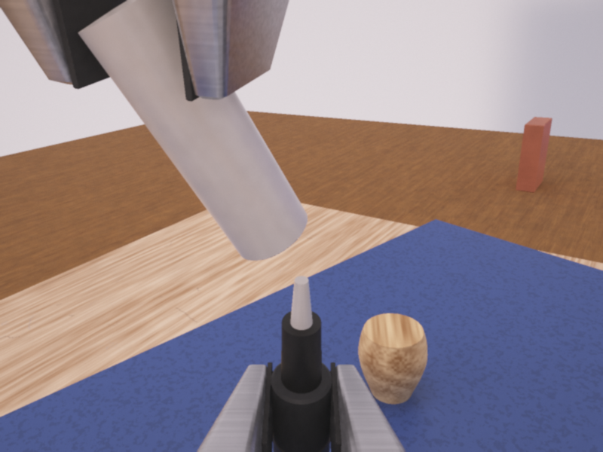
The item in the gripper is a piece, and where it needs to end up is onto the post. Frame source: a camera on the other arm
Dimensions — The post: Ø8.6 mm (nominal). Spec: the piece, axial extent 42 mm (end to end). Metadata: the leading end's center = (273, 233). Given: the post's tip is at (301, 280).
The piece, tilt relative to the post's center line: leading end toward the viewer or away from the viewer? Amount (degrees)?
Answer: away, 3.9 degrees

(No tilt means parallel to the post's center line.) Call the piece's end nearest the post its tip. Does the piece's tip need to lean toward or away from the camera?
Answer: It needs to lean toward the camera.

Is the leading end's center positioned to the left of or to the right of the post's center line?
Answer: left

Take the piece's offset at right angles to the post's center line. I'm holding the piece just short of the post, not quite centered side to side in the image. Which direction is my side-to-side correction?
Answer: Rightward.

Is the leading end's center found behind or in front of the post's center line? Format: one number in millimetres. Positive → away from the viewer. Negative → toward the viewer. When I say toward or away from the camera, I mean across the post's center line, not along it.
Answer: 1.8

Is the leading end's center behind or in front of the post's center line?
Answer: behind

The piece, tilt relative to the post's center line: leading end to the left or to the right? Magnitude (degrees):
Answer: right, 26.2 degrees
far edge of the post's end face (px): (301, 275)
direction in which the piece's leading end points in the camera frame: [0.44, 0.72, 0.53]
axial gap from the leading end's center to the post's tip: 9.1 mm
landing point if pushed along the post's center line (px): (274, 274)
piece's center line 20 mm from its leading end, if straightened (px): (269, 124)
